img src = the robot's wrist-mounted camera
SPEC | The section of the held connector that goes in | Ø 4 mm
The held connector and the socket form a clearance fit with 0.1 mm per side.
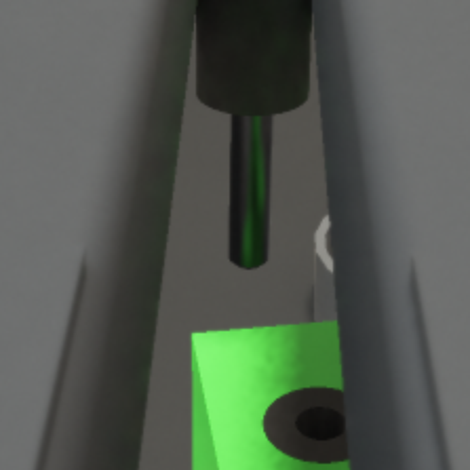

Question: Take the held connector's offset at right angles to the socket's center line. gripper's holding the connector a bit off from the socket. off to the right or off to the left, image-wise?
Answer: to the left

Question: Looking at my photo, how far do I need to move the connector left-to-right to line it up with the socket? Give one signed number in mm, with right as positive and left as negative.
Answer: +7 mm

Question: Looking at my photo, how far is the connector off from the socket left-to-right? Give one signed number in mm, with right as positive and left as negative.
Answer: -7 mm

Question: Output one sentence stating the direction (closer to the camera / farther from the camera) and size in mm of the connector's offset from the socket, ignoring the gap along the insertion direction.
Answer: The connector is 21 mm farther from the camera.
